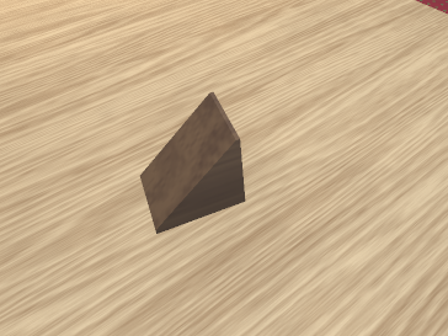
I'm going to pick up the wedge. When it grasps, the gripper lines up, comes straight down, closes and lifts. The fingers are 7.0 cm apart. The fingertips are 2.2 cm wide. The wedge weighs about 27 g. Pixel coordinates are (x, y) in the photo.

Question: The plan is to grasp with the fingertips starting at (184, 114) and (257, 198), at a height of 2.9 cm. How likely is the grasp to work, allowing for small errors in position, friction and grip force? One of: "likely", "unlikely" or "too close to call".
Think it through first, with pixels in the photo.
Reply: Way in: clear.
The fingers overlap it by 1.6 cm from their tips.
Width at the pads: 4.0 cm
Once gripped, the pads press on it about 5° from head-on.
Weight: about 27 g
Center of mass: (200, 166), 1.0 cm horizontally from the middle of where it's gripped
The pads can hold that.
Answer: likely
